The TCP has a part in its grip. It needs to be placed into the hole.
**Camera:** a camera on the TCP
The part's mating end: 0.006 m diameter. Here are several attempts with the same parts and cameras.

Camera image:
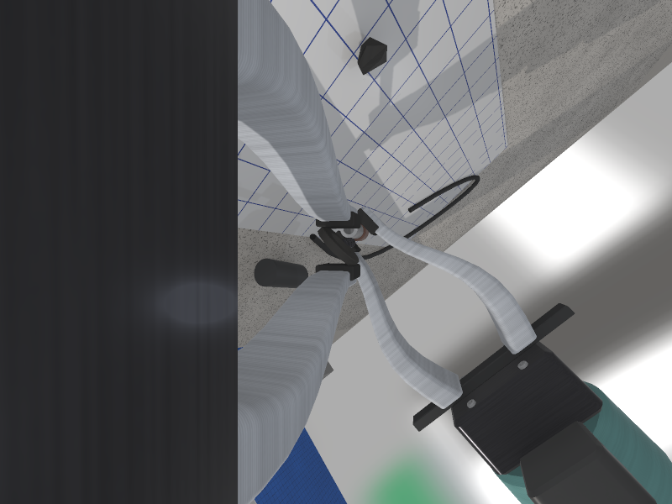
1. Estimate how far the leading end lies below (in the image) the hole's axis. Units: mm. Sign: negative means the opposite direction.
8.3
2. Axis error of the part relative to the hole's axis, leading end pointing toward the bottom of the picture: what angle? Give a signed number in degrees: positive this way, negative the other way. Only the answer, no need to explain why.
-3
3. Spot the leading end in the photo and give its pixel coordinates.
(350, 242)
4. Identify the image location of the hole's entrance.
(348, 228)
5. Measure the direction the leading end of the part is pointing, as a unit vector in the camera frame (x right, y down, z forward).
[0.21, -0.07, 0.98]
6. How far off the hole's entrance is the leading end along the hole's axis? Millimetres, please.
Can't tell exactly when looking along the axis: probably 0 to 9 mm. A look from the side would help.

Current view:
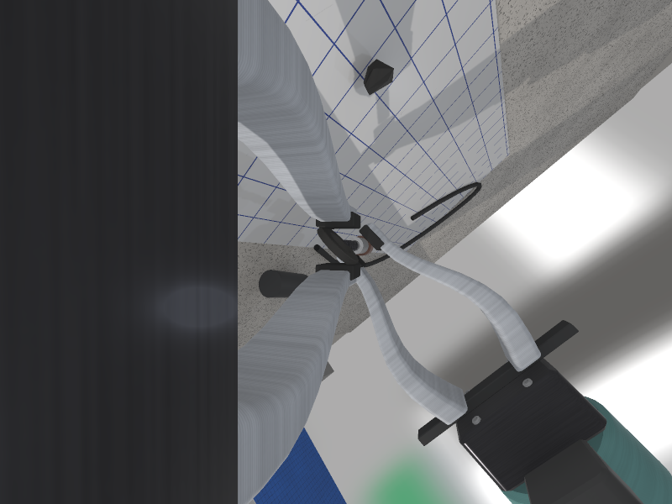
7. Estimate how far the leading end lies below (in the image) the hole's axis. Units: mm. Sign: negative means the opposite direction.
0.0
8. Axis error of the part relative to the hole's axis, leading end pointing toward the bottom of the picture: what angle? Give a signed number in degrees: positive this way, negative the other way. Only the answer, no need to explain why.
0
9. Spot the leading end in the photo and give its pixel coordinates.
(353, 245)
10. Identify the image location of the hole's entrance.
(354, 245)
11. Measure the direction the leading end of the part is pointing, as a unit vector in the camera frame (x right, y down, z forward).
[0.26, -0.02, 0.97]
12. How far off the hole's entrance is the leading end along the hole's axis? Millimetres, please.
Can't tell exactly when looking along the axis: probably 0 to 11 mm. A look from the side would help.

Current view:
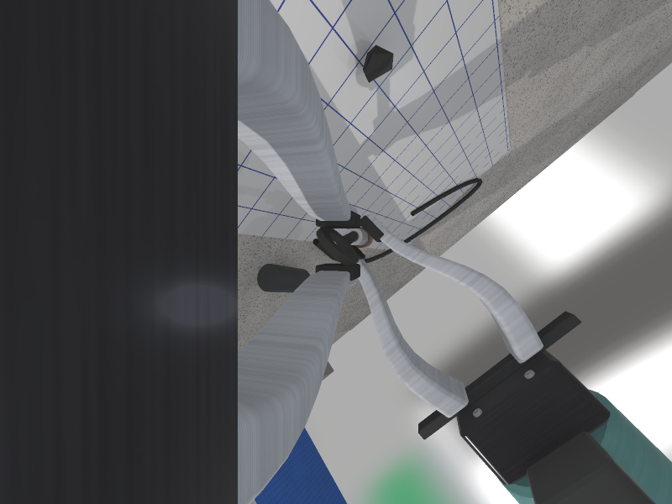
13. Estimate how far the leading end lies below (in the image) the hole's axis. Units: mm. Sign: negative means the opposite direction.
-0.1
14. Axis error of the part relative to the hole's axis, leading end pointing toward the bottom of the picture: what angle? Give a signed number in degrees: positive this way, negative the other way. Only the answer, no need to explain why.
-9
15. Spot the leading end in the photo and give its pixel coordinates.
(353, 236)
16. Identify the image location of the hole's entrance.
(353, 236)
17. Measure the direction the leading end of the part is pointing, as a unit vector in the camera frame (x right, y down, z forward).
[0.26, -0.17, 0.95]
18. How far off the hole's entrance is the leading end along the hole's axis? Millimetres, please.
Can't tell exactly when looking along the axis: probably 0 to 9 mm. A look from the side would help.

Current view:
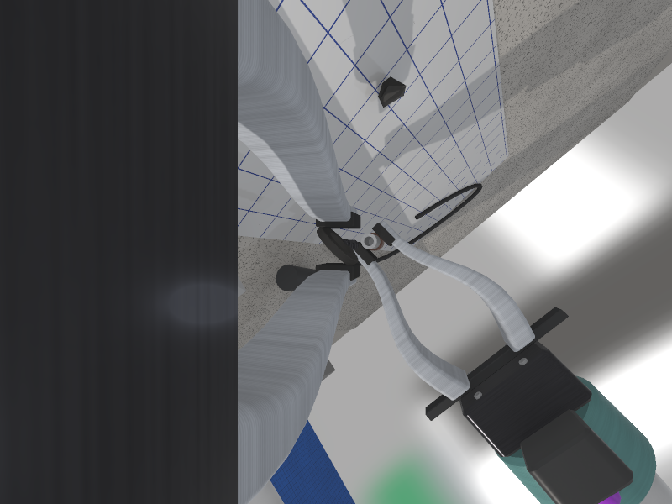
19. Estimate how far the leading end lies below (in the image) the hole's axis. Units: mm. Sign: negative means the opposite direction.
2.6
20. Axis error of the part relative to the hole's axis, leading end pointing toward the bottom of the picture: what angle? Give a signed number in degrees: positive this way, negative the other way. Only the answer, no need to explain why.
-1
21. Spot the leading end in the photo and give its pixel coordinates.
(354, 244)
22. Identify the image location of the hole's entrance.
(368, 241)
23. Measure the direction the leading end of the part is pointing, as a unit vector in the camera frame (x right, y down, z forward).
[0.27, -0.03, 0.96]
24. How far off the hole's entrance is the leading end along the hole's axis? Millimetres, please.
Can't tell exactly when looking along the axis: probably 14 to 36 mm. A look from the side would help.

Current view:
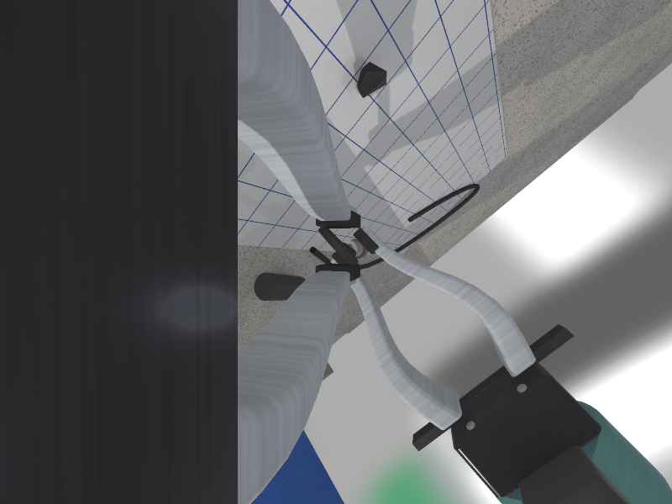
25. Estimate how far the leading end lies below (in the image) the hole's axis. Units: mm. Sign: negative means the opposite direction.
2.7
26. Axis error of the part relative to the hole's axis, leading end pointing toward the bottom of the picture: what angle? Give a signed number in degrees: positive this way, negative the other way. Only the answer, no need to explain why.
8
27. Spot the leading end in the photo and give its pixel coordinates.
(351, 253)
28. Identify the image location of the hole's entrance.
(348, 249)
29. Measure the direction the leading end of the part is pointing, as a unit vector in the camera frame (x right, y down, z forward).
[0.22, 0.11, 0.97]
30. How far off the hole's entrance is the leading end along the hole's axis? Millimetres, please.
Can't tell exactly when looking along the axis: probably 0 to 9 mm. A look from the side would help.

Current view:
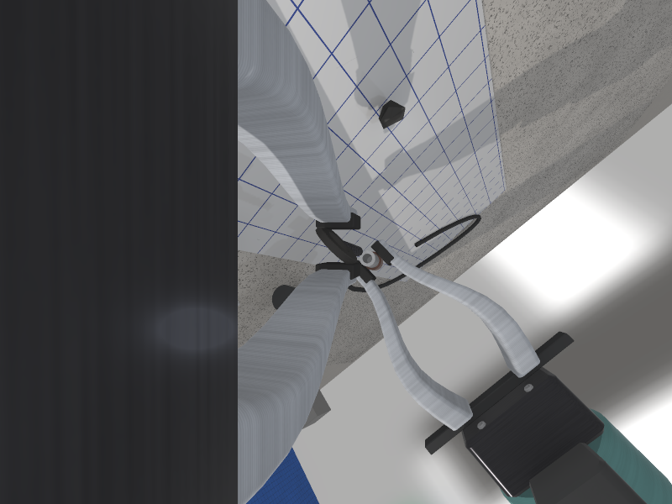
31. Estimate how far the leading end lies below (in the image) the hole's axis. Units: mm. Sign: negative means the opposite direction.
-2.3
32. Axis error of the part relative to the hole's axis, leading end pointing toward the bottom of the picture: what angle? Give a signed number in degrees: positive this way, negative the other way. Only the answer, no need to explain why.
0
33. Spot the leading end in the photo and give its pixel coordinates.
(358, 251)
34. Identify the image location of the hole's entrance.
(367, 258)
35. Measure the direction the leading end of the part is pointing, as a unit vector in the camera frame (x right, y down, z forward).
[0.35, 0.09, 0.93]
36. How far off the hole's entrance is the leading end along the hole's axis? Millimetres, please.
Can't tell exactly when looking along the axis: probably 12 to 33 mm. A look from the side would help.

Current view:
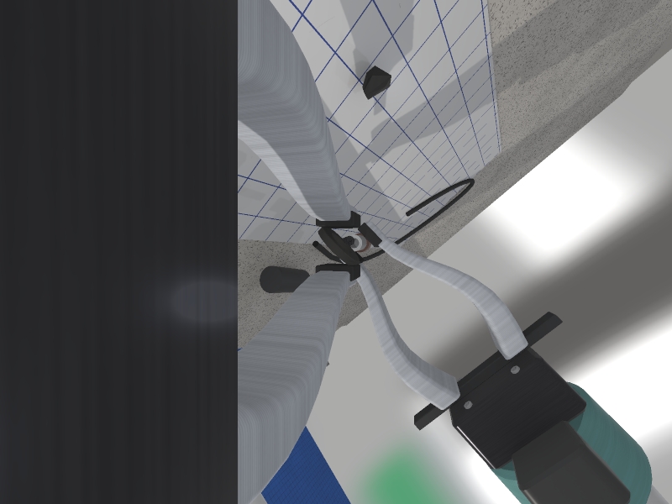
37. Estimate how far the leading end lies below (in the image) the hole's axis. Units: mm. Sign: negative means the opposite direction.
-1.6
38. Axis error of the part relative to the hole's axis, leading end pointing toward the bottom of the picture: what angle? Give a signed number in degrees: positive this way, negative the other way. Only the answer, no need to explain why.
-4
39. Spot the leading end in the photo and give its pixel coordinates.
(349, 240)
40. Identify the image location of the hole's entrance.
(353, 243)
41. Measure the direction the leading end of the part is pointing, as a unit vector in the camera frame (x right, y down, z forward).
[0.18, -0.10, 0.98]
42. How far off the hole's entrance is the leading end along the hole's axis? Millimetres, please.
Can't tell exactly when looking along the axis: probably 1 to 21 mm. A look from the side would help.

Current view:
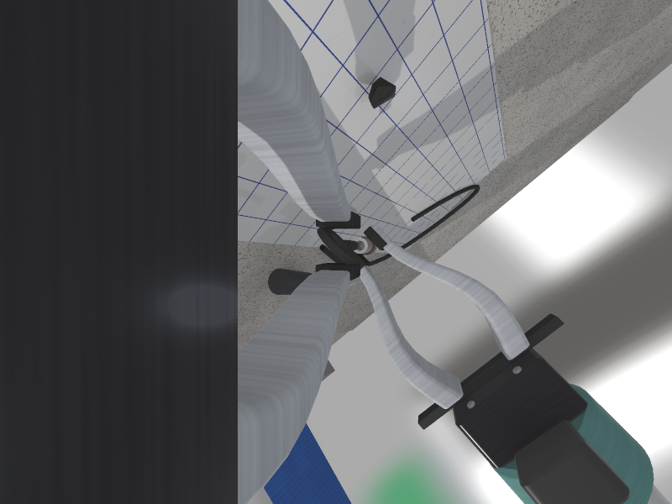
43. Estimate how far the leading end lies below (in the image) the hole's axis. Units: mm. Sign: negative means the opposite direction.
0.0
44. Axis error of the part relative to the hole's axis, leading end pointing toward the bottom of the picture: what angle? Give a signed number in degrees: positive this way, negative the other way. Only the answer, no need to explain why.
0
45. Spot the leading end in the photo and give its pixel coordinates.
(353, 245)
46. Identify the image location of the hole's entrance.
(359, 245)
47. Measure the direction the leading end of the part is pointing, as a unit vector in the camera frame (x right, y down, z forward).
[0.26, -0.02, 0.97]
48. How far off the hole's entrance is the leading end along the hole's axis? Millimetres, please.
Can't tell exactly when looking along the axis: probably 8 to 29 mm. A look from the side would help.
